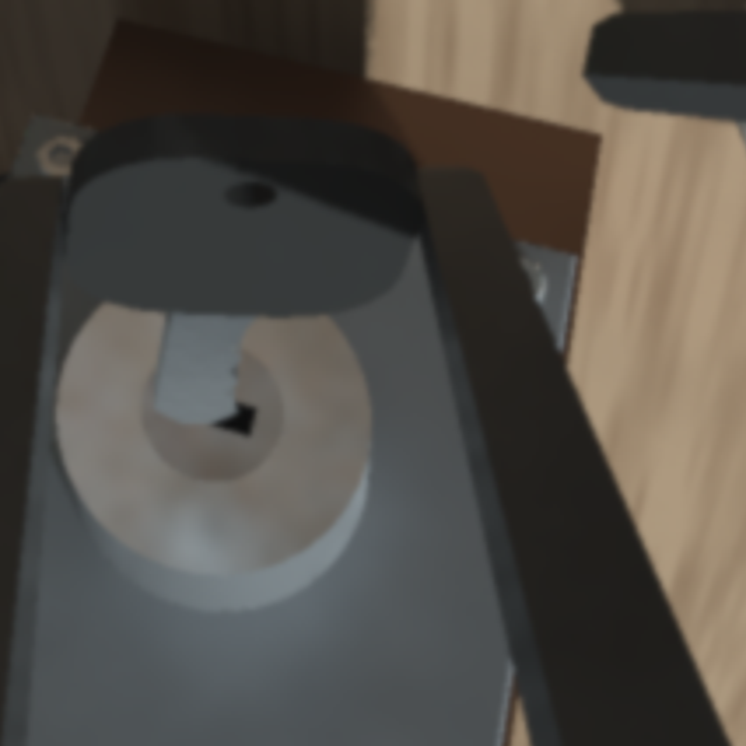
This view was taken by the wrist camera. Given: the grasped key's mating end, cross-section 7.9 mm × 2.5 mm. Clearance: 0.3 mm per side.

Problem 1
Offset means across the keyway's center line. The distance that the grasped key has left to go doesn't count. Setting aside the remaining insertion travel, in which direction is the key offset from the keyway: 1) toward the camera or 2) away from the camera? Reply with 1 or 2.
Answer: 1

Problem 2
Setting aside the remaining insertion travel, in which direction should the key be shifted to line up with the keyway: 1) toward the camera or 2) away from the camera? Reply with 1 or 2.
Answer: 2

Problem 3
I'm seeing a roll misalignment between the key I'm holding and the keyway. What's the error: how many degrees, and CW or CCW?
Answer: 18° CCW

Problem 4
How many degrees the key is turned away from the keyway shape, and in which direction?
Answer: 18° counterclockwise

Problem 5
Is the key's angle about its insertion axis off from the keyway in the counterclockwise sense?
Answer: Yes.

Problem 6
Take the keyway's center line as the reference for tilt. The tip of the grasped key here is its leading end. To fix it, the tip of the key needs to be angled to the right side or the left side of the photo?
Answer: It needs to be angled to the right side.

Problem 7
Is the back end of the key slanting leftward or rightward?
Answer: It slants rightward.

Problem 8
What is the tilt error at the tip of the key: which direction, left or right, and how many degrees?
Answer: Left, 7°

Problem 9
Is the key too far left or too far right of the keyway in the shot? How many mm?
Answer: Left, 2 mm

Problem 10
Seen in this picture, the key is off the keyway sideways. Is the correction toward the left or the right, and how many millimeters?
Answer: Toward the right, 2 mm

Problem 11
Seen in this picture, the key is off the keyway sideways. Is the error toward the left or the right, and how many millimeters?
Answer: Toward the left, 2 mm

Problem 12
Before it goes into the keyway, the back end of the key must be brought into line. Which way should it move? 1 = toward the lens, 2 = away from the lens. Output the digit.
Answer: 2

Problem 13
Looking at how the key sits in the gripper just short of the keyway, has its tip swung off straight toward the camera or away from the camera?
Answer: Its tip has swung 2° away from the camera.

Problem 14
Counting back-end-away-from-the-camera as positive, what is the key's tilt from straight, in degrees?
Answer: -2 degrees
